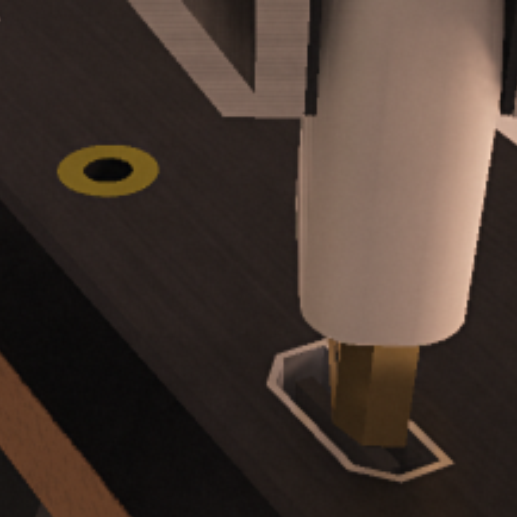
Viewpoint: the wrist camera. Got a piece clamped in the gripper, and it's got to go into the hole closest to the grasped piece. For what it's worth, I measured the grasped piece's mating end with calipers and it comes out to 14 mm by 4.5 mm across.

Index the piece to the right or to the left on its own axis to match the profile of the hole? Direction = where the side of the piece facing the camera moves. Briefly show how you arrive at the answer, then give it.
Across its tip, its midline runs from (329, 376) to (398, 378)
Matched to the hole, that would run from (334, 387) to (393, 368)
So it's rolled about 29° to the left
So: Right

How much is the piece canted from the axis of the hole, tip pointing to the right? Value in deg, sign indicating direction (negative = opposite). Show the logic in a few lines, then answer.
Tip at (363, 377)
20 mm back along its center line: (395, 102)
If it were straight, that would be at (382, 91)
The difference has a component of 13.3 px to the right
At about 17.45 px/mm, that's 13.3 / 17.45 = 0.8 mm
Its back end leans asin(0.8 / 20) = 2° that way, so its tip points to the left
So: -2

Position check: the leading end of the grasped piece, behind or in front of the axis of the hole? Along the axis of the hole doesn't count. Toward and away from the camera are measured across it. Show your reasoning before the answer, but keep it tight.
Tip at (363, 377), hole at (347, 412)
Gap along the axis ≈ 2.4 mm
Pushed straight in, it lands at (362, 407)
Its miss has a component of 6.0 px away from the viewer
Scale that way ≈ 9.06 px/mm
Offset = 6.0 / 9.06 = 0.7 mm
So: Behind

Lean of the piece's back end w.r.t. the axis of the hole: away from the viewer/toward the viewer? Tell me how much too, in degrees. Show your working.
If it were straight, the piece would be seen about 55° from end-on
It's seen about 51° from end-on
Its back end leans 55 - 51 = 4° toward the viewer, so its tip points away from the viewer
So: Toward, 4 deg
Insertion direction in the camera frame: [0.00, 0.71, 0.71]
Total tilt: 4 deg
